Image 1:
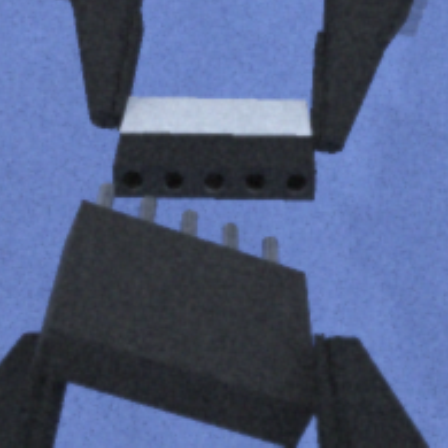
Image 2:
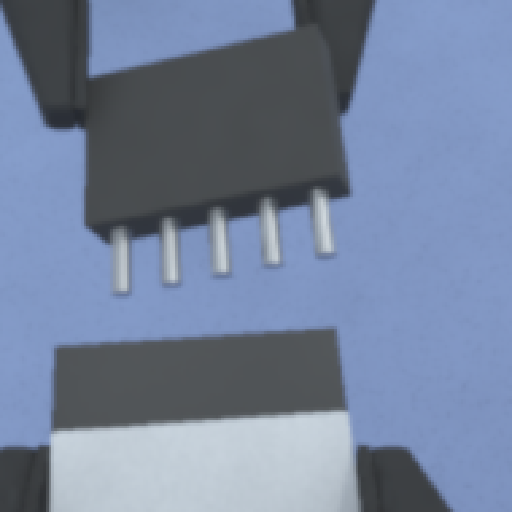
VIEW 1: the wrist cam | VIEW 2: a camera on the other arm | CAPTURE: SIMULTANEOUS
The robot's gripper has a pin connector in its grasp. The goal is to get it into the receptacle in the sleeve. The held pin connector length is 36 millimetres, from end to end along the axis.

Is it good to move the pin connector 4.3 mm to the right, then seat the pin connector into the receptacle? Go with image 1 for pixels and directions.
No. Roll the pin connector 21° anticlockwise, as seen from its tail end. Then make that move, and push it straight in.
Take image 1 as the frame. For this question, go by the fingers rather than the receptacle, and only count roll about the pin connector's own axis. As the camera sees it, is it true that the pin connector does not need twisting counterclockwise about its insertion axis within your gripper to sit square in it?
No
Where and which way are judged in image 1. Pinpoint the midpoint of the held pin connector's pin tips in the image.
(189, 216)
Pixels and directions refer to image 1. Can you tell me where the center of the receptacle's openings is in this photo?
(214, 182)
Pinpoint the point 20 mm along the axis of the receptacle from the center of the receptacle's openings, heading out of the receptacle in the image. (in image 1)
(211, 257)
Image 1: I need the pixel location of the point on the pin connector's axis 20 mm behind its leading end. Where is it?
(182, 301)
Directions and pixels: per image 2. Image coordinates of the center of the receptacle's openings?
(196, 344)
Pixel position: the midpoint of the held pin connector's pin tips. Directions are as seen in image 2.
(221, 275)
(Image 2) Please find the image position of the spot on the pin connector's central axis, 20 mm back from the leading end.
(213, 151)
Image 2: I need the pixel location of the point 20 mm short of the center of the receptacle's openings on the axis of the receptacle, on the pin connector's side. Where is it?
(189, 209)
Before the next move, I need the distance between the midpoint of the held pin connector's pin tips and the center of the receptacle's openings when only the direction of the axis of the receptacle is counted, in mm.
9.6 mm
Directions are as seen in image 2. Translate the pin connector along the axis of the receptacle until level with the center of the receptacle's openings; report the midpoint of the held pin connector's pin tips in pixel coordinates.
(226, 342)
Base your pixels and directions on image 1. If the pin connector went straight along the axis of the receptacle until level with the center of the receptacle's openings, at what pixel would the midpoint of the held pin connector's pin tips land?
(192, 183)
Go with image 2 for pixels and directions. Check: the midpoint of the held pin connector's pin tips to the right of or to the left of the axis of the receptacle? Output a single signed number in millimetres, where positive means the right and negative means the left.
4.3
